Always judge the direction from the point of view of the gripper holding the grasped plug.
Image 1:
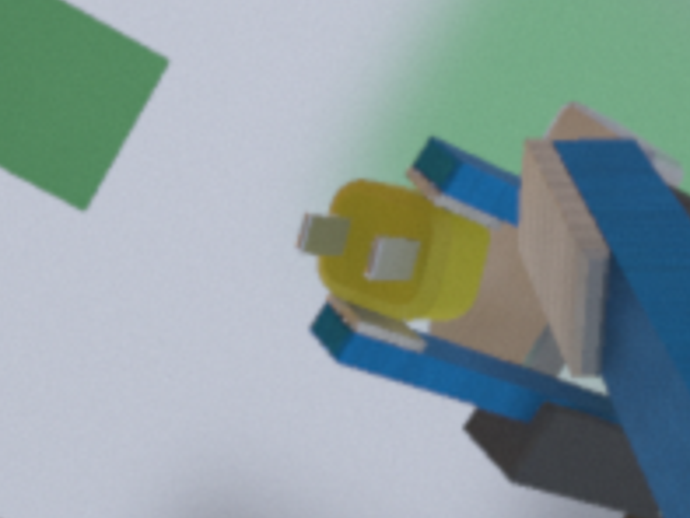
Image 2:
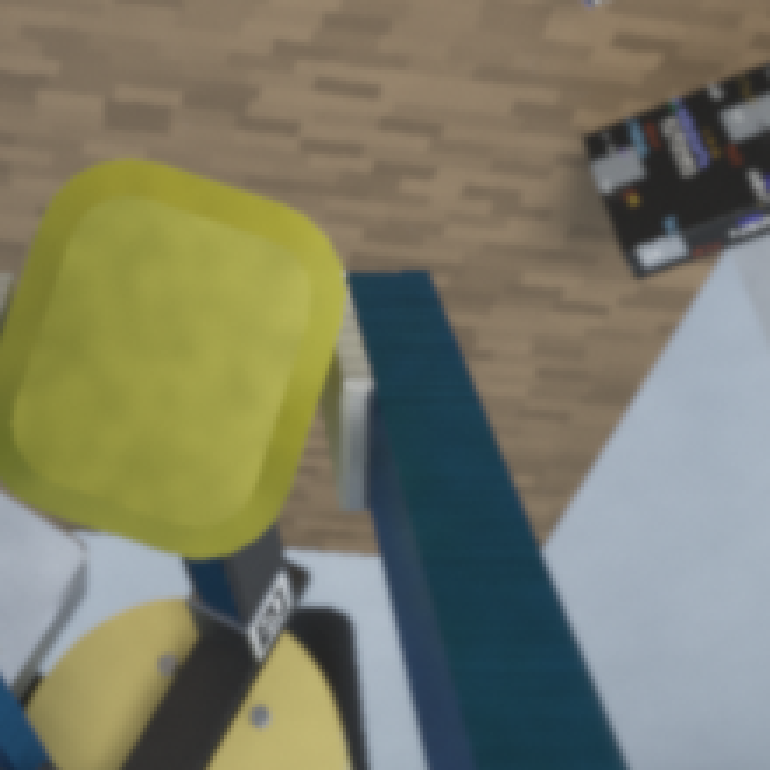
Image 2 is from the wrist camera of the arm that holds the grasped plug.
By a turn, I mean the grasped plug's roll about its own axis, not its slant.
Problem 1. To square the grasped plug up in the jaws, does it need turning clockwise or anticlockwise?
anticlockwise
